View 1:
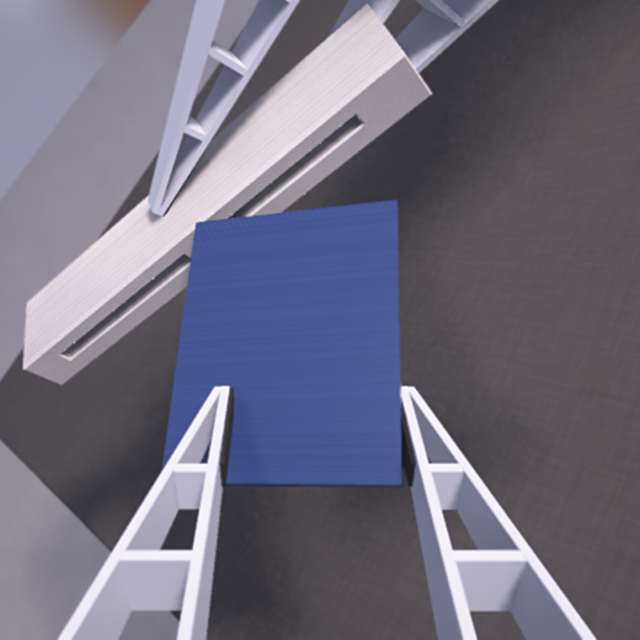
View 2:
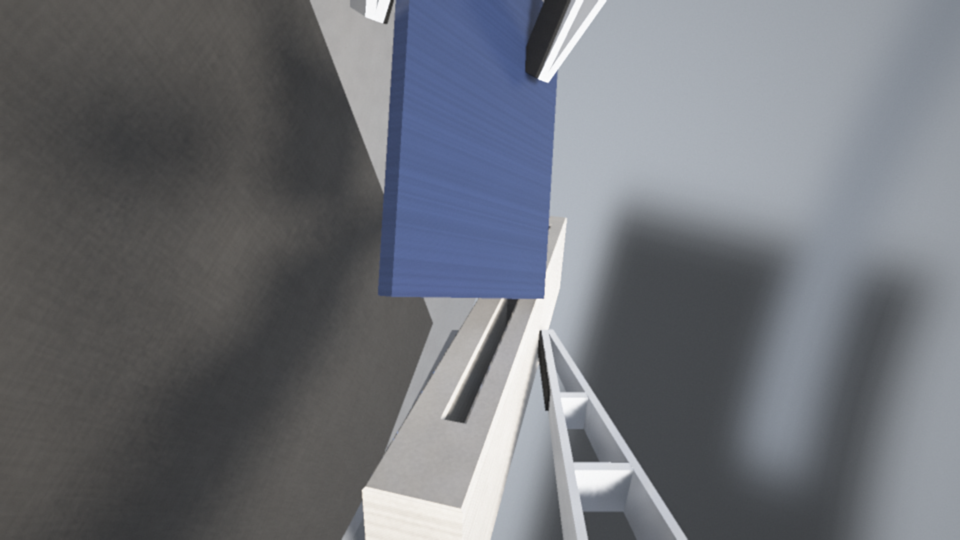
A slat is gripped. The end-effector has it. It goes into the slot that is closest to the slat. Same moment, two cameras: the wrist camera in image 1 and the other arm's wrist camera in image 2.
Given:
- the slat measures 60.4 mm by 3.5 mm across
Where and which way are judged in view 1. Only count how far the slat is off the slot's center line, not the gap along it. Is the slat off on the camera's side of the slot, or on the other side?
the other side
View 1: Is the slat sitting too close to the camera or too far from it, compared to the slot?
Too far
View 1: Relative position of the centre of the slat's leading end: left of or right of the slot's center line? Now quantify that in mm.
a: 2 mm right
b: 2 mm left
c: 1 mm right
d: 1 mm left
a
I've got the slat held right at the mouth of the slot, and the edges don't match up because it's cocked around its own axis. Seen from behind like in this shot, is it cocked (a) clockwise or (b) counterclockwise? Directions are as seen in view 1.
a
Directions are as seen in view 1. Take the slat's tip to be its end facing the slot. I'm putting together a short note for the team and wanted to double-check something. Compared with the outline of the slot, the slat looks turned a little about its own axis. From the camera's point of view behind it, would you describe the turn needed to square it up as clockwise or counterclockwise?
Counterclockwise
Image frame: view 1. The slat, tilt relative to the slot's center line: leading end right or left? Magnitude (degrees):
20 degrees right
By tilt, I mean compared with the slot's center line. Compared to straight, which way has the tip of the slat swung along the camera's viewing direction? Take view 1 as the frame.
Toward the camera
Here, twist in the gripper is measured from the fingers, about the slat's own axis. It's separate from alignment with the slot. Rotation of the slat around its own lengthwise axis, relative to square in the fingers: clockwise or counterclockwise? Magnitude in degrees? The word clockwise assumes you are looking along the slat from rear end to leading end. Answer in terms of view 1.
15 degrees counterclockwise
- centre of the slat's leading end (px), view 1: [293, 214]
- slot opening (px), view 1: [277, 186]
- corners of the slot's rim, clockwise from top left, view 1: [200, 242], [356, 115], [363, 124], [208, 248]
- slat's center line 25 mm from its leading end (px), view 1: [288, 290]
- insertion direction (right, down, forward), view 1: [-0.22, -0.73, 0.65]
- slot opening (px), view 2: [491, 340]
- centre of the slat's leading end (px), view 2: [477, 297]
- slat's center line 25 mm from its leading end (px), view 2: [484, 189]
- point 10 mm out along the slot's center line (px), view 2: [493, 302]
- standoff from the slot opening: 11 mm
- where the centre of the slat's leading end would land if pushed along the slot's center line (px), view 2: [476, 338]
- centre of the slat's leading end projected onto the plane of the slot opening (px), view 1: [285, 192]
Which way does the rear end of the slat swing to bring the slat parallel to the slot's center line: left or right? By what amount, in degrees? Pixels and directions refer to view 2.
1 degree left
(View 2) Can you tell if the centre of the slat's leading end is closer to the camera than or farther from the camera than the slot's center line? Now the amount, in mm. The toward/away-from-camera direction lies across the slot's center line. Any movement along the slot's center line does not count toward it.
1 mm farther
